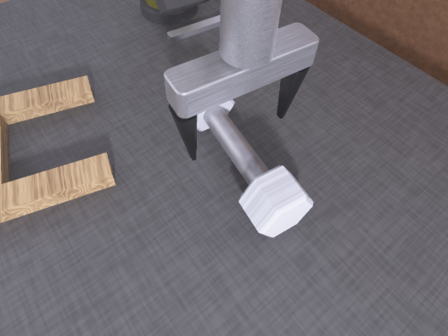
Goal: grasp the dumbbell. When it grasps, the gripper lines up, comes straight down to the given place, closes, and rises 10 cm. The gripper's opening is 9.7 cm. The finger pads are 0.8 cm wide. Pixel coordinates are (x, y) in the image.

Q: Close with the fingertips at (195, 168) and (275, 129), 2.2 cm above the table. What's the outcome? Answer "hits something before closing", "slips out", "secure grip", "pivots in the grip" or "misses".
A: secure grip
